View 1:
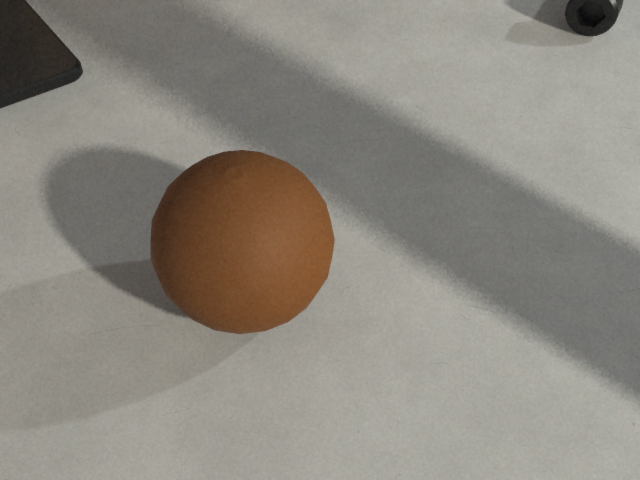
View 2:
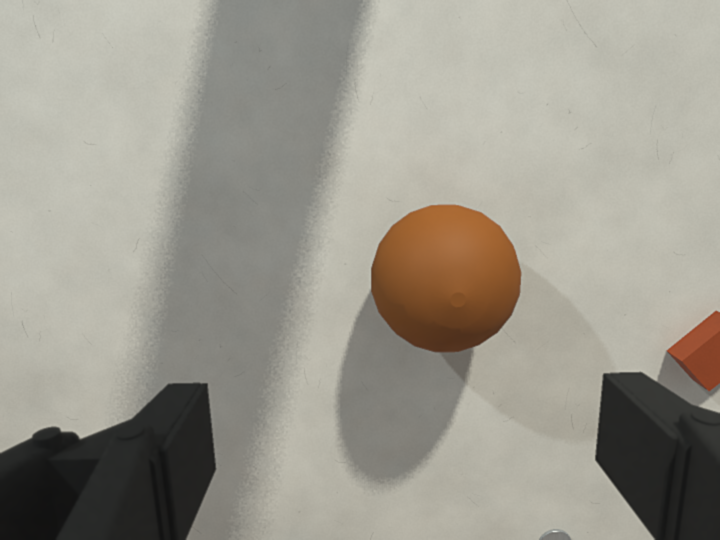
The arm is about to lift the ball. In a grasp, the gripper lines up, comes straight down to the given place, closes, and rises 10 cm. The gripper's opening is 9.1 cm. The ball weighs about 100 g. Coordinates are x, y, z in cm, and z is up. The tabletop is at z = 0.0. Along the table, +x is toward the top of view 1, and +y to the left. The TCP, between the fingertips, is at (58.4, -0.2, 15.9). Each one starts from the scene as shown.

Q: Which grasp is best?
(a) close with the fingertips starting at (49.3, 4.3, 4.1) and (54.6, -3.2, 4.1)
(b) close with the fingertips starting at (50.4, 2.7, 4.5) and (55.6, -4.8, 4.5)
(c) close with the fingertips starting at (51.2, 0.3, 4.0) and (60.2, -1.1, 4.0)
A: (c)

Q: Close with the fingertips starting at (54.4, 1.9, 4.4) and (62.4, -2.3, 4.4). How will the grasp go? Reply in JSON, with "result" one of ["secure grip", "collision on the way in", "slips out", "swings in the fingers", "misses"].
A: {"result": "collision on the way in"}

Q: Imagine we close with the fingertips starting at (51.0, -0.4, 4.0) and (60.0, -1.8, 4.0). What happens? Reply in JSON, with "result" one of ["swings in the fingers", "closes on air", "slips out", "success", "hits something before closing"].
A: {"result": "success"}
